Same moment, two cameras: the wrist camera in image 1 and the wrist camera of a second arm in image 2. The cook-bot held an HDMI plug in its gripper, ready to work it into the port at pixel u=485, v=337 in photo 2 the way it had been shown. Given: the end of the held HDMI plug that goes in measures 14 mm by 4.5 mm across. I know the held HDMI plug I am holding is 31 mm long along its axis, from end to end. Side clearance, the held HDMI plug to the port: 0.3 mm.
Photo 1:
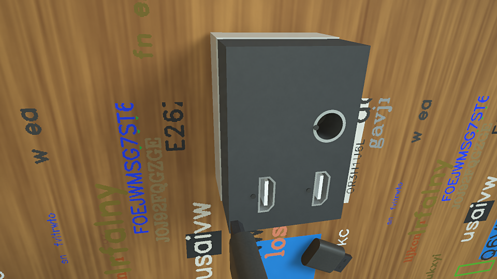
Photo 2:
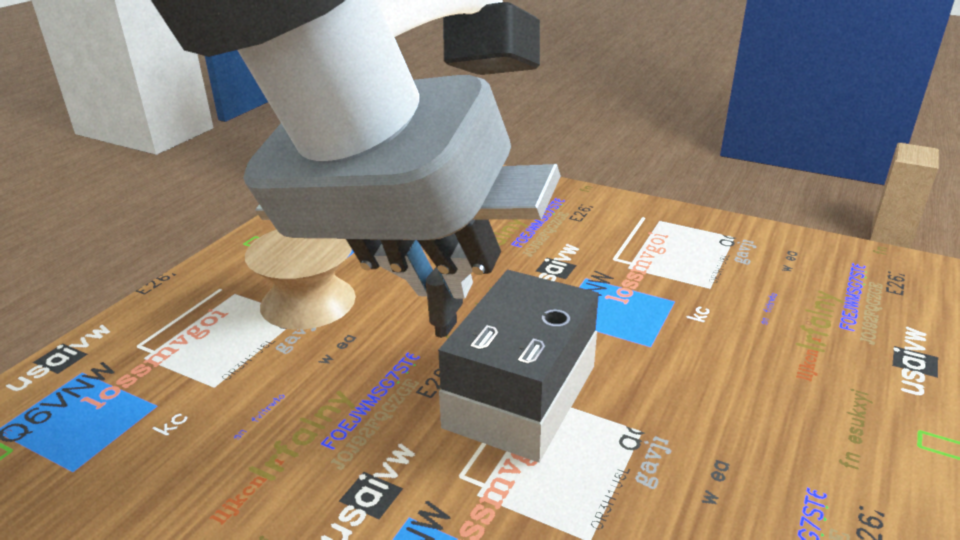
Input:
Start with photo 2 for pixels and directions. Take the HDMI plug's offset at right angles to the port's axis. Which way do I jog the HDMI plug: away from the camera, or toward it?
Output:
away
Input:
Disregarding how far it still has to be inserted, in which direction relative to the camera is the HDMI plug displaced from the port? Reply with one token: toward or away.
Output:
toward
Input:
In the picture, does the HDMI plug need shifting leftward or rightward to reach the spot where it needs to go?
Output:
It needs shifting rightward.
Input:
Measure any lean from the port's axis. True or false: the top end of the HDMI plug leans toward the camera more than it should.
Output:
True
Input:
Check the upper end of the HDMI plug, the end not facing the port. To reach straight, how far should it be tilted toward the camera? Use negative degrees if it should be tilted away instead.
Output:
-4°
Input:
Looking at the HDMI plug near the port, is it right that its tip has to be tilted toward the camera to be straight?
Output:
Yes
